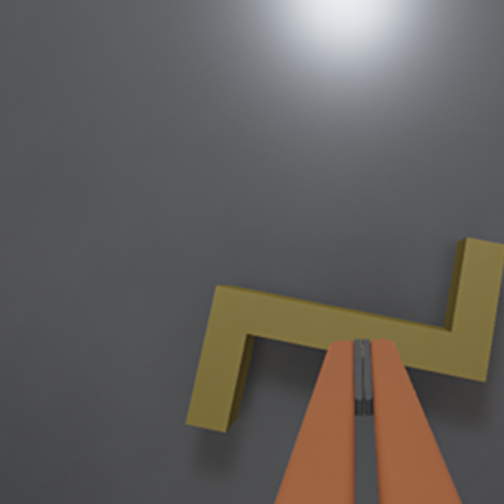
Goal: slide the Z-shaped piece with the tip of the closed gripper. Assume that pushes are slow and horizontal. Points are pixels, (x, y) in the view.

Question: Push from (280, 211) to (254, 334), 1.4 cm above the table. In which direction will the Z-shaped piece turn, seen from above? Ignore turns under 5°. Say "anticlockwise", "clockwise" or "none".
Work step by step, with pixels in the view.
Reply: In the view, it goes mostly down.
The center of mass is at (349, 330).
The push's line passes left of the center of mass.
Pushing down, left of the center of mass, turns it counterclockwise.
Answer: anticlockwise
